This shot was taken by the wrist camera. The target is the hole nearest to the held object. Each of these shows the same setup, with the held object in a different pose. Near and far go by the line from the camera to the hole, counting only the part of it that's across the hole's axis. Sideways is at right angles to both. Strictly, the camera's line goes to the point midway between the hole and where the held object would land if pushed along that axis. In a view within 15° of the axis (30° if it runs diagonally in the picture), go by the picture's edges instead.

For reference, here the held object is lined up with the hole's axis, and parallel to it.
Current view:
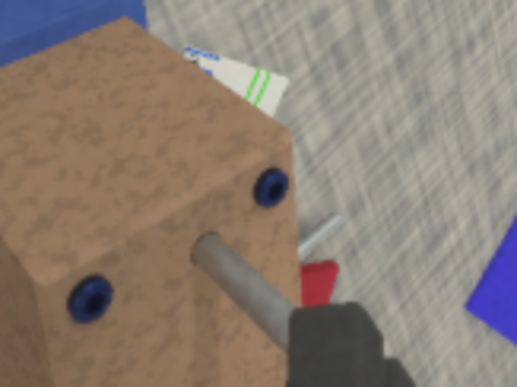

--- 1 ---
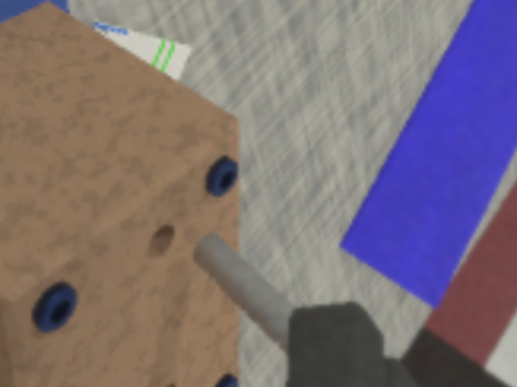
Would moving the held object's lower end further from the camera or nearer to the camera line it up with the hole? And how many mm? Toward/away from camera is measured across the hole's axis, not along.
2.4 mm nearer

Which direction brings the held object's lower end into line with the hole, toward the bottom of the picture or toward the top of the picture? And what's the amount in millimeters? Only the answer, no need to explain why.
2.7 mm down

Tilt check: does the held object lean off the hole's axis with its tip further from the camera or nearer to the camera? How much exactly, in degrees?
10 degrees further
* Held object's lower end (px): [206, 248]

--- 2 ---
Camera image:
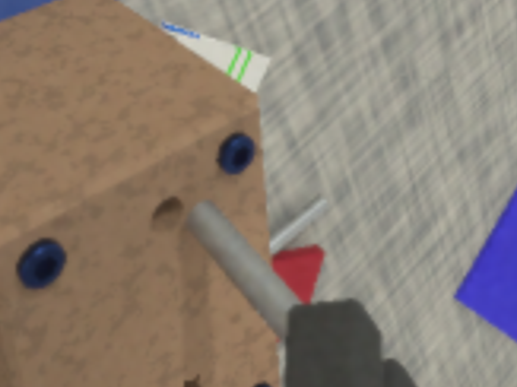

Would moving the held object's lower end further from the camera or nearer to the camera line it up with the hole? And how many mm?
2.8 mm nearer

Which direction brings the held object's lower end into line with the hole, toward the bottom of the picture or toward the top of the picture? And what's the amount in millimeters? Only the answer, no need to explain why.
2.7 mm down

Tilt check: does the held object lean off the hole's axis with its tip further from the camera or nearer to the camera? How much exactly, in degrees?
12 degrees nearer
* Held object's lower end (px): [199, 214]

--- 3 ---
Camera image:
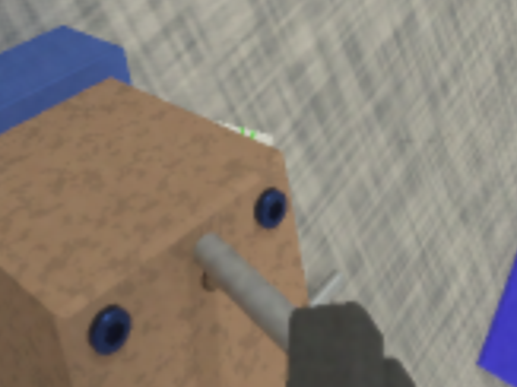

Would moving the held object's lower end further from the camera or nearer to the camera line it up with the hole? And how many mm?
5.6 mm further

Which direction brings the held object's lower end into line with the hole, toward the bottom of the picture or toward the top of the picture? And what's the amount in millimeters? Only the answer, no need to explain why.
2.0 mm down
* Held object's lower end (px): [206, 248]

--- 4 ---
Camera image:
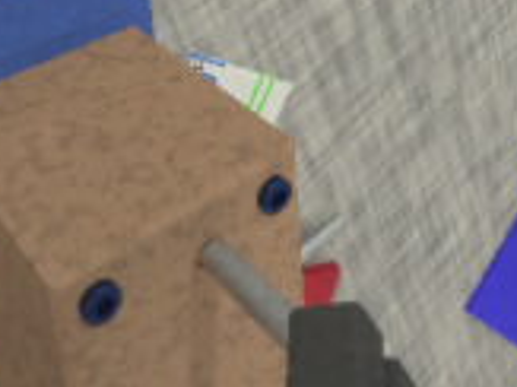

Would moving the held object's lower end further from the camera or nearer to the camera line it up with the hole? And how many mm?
2.4 mm further

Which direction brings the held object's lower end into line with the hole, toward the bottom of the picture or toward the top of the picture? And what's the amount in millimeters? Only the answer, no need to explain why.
0.2 mm down

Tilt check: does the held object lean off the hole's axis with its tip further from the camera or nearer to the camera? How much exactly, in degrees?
4 degrees further
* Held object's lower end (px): [213, 253]

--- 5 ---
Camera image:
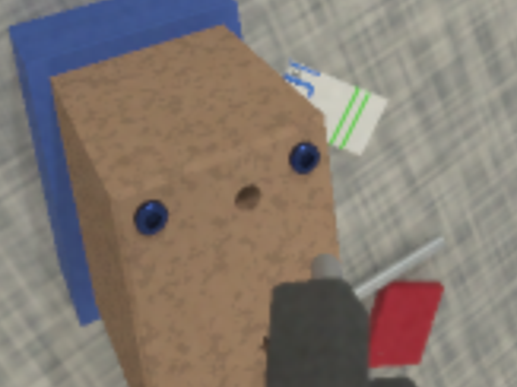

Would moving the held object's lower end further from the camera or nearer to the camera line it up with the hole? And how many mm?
0.4 mm further

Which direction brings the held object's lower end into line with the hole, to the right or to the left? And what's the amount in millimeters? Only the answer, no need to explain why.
2.5 mm left
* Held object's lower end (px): [325, 268]

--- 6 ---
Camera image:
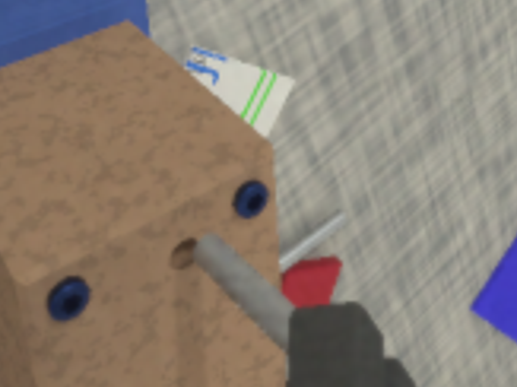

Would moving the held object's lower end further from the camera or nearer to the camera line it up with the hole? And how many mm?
3.5 mm further

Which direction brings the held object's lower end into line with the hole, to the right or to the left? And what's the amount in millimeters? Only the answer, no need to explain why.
2.5 mm left
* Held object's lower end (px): [206, 248]

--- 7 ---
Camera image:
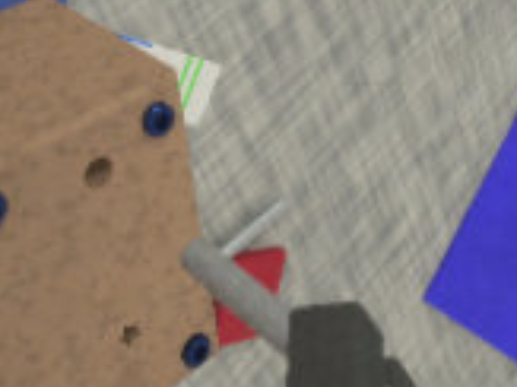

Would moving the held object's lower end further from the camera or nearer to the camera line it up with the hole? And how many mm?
2.0 mm nearer

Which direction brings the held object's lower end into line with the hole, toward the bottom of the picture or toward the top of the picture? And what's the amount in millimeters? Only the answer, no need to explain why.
0.0 mm

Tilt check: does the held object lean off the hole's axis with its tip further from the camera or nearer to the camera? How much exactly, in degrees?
6 degrees nearer
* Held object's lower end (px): [193, 253]
